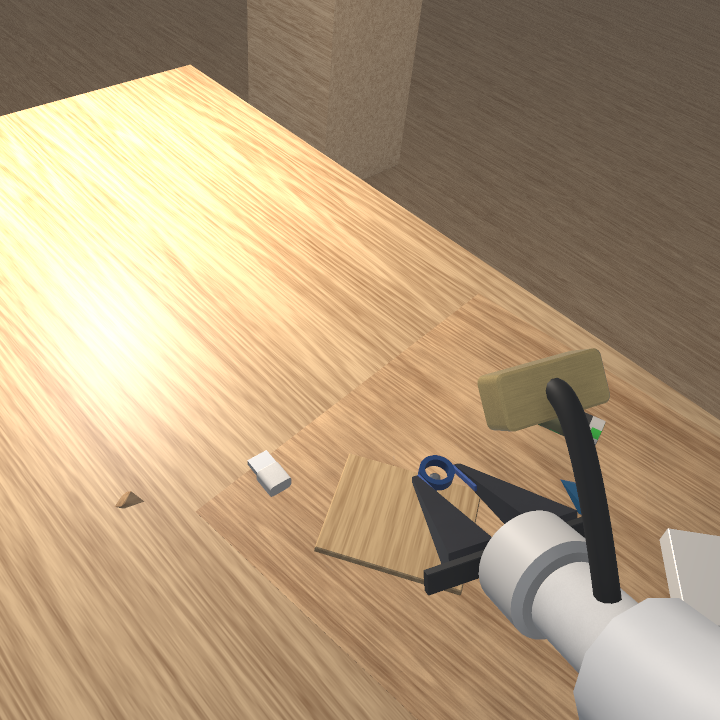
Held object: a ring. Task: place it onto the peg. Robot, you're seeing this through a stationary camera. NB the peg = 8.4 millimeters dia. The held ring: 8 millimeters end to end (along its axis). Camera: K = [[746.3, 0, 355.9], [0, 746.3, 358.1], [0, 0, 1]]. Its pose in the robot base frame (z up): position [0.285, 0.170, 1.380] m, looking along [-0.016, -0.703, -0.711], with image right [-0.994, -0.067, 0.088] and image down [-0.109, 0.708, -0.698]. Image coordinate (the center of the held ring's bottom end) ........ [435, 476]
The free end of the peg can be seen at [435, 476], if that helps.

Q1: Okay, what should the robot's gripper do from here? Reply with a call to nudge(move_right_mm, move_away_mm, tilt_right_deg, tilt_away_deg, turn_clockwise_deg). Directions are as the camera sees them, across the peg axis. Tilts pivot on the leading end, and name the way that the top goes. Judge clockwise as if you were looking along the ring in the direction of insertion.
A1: nudge(0.1, 0.9, 0, 0, 0)
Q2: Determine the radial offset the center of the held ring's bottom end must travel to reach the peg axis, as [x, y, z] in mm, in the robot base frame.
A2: [-0.3, -0.9, 0.0]
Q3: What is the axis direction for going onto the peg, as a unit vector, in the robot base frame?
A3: [0.00, 0.00, -1.00]
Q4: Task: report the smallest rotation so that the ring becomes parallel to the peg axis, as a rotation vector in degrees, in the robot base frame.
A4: [0, 0, 0]
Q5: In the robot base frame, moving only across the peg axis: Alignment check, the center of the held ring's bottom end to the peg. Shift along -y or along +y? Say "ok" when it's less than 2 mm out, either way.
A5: ok
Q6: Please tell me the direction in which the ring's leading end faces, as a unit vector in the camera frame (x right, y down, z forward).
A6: [-0.09, 0.69, 0.72]
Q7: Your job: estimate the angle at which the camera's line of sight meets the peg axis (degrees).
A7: 37°
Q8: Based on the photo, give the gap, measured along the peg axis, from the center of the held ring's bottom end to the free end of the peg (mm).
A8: 1 mm
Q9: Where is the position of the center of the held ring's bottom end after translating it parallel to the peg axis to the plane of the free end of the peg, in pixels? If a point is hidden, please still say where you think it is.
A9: [435, 476]
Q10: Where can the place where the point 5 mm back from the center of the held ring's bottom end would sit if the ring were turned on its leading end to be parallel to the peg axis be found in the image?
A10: [436, 472]
